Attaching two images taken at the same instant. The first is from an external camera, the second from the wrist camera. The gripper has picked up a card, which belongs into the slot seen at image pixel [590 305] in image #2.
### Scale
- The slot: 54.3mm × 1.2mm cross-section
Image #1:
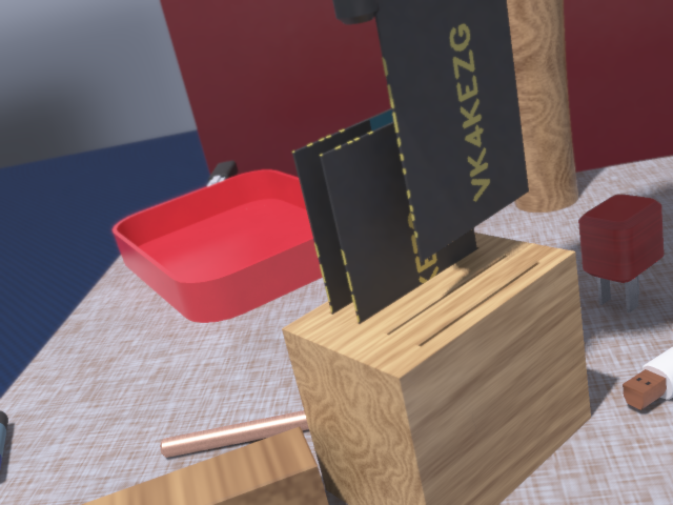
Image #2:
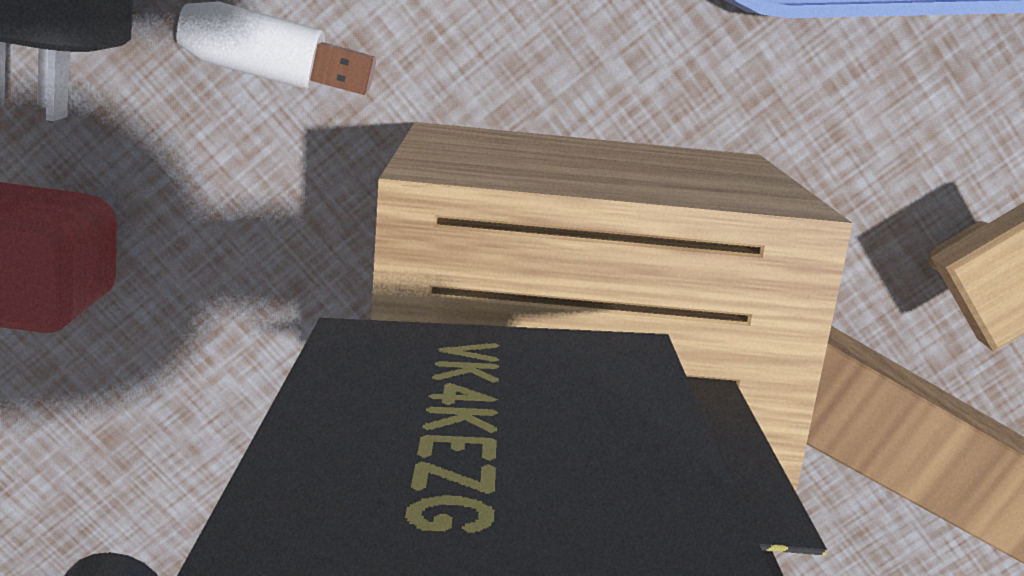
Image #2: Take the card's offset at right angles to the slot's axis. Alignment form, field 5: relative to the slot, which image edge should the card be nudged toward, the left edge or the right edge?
Right edge

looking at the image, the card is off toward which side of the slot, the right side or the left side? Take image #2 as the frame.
the left side

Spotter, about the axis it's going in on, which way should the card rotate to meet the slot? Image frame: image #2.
Clockwise

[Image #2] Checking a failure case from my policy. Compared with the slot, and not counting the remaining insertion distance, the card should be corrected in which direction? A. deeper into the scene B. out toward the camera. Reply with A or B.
A

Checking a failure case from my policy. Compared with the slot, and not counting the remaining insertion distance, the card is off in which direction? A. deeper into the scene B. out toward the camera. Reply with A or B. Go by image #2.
B

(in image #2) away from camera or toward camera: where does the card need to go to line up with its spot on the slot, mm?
away from camera, 3.1 mm
